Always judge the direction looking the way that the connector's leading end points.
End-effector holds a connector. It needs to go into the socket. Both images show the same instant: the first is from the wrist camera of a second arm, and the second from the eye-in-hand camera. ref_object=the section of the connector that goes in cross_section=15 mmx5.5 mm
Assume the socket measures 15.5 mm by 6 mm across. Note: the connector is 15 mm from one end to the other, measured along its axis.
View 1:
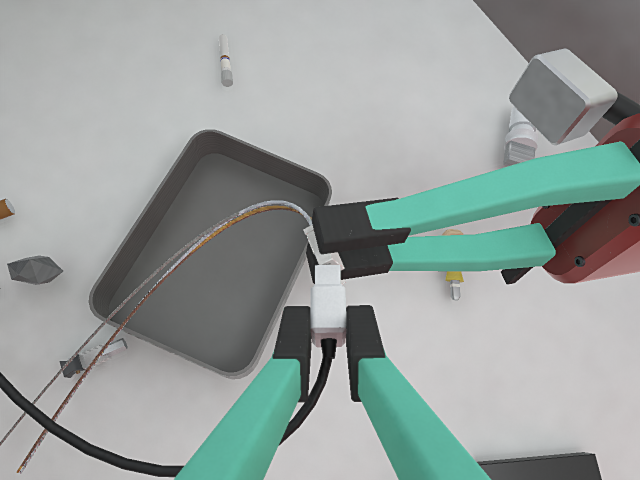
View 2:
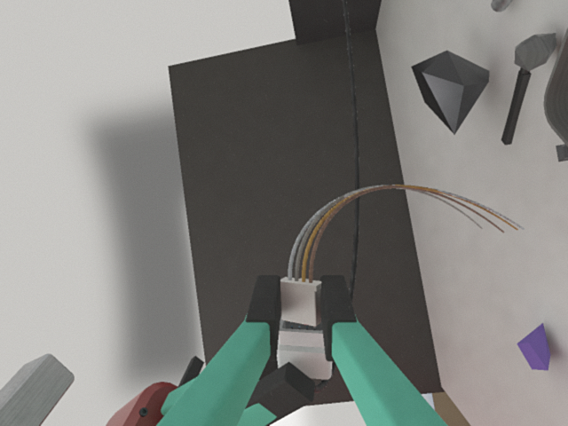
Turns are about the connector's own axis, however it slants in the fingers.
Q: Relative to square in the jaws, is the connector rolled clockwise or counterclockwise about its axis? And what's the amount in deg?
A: clockwise, 30°
